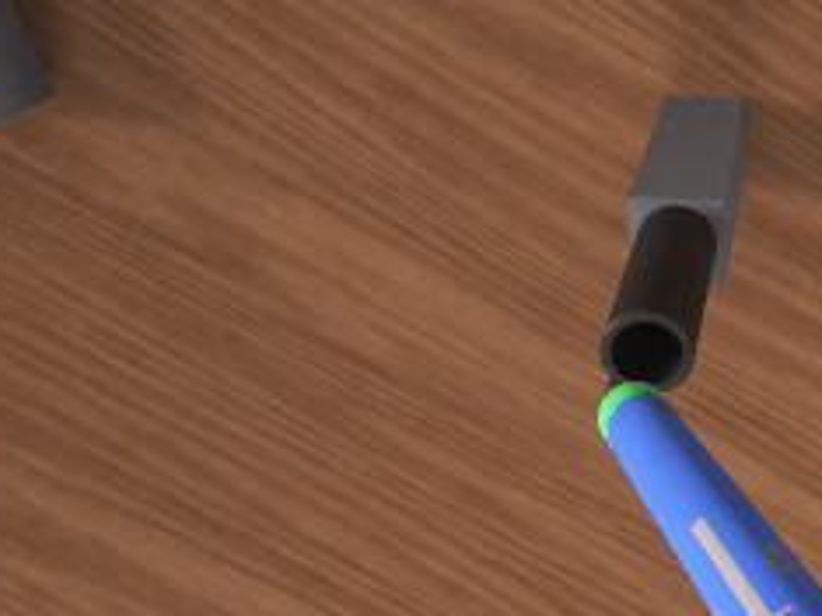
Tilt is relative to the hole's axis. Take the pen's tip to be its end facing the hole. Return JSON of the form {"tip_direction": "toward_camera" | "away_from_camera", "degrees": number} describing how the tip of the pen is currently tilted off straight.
{"tip_direction": "away_from_camera", "degrees": 21}
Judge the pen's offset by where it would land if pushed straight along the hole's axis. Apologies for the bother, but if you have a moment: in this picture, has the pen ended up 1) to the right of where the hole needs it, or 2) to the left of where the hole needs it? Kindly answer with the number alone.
2
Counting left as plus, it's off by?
4 mm
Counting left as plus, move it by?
-4 mm
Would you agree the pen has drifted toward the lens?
No
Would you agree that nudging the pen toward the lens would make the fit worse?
No
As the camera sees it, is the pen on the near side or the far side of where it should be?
the far side
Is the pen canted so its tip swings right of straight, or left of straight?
Left
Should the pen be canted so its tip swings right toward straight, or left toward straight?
Right
